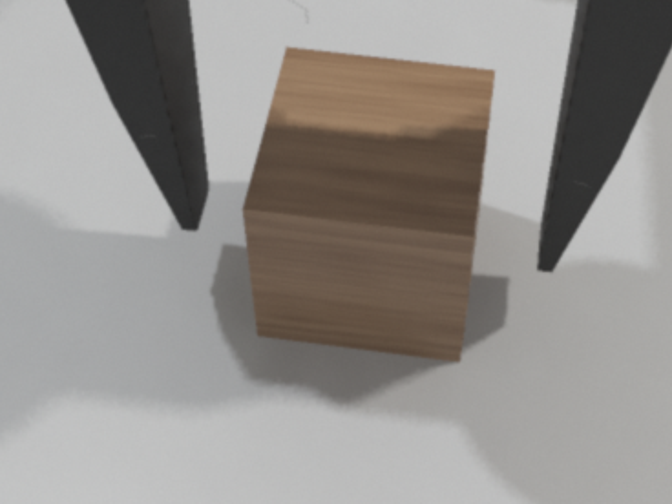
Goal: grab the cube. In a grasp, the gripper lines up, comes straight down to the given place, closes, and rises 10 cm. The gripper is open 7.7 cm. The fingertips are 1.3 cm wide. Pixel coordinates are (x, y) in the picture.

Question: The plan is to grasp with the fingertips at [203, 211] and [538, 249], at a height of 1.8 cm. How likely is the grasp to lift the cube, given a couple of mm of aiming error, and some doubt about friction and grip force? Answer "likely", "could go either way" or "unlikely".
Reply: likely
